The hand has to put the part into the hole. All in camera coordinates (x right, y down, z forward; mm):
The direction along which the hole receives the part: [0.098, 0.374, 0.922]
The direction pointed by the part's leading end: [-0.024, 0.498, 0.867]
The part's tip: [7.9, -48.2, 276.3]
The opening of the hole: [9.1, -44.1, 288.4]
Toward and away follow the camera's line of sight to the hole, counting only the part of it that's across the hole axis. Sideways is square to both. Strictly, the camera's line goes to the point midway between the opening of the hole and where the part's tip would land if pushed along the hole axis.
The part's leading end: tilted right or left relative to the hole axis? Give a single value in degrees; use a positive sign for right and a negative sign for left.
-7.7

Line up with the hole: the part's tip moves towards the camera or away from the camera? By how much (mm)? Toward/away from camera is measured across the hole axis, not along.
Away, 1 mm

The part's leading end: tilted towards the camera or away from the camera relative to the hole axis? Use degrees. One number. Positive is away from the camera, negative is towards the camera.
-7.1
